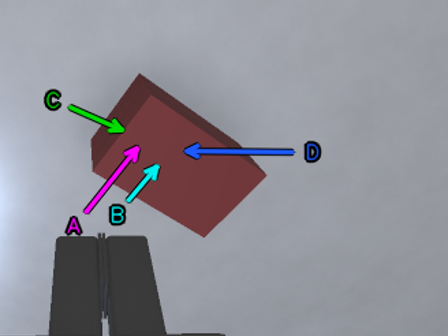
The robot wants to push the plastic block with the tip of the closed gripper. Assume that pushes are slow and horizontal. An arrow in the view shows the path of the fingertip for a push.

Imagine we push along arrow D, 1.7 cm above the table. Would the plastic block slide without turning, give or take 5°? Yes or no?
Yes
